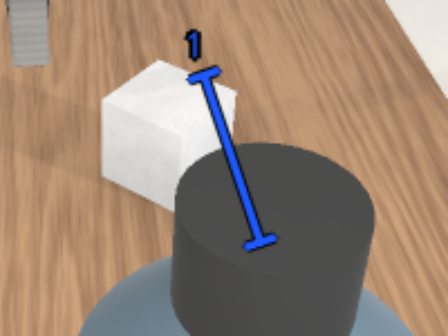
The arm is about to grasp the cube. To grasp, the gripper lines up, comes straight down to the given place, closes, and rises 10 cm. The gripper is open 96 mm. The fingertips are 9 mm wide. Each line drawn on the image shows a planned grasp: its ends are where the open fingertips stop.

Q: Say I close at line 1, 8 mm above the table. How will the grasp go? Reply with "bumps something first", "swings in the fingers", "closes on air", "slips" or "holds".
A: slips
